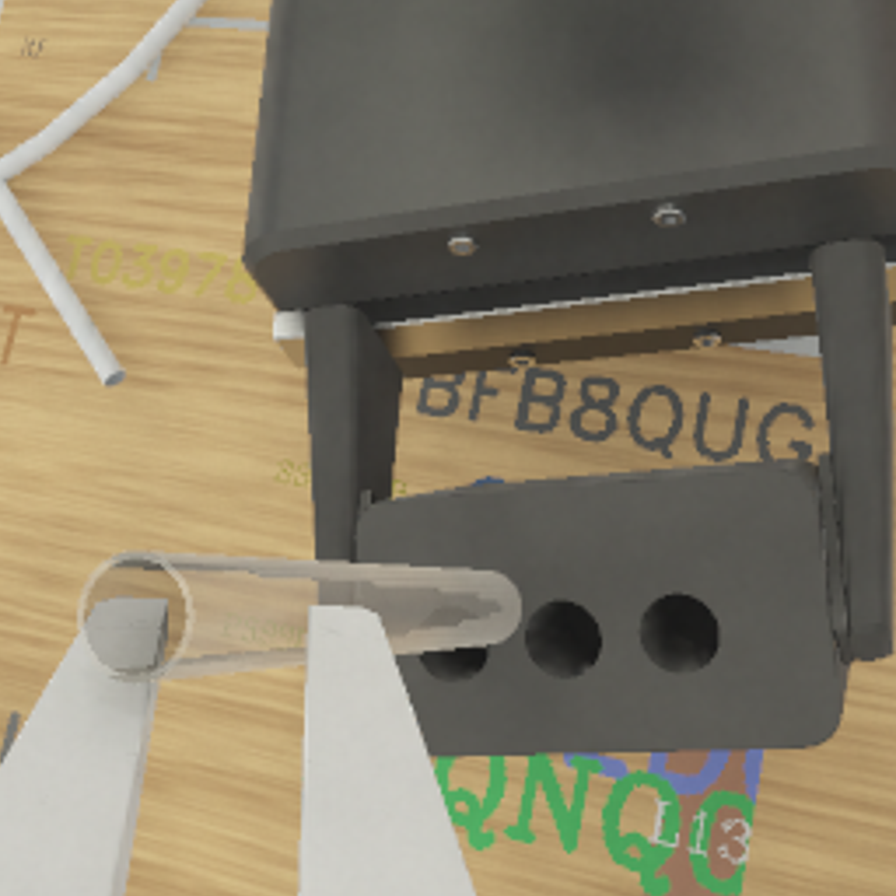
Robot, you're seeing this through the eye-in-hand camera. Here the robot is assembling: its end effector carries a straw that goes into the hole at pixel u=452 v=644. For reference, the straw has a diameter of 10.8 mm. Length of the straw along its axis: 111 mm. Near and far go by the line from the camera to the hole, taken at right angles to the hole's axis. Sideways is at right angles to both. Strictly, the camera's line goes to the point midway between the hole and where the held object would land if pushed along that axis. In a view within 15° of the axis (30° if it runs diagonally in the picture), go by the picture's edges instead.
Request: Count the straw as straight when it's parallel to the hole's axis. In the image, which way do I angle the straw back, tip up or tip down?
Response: Tip up
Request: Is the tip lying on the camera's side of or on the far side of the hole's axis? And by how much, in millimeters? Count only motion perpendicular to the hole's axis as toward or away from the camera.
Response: camera's side, 9.7 mm
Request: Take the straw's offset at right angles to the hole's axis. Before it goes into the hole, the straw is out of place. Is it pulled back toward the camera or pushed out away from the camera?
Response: Pulled back
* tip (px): (486, 607)
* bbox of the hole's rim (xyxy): [416, 606, 489, 682]
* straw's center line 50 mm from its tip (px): (375, 610)
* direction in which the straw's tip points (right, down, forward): [0.35, 0.16, 0.92]
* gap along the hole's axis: 7.9 mm
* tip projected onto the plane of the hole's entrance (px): (498, 601)
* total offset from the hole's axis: 10.1 mm
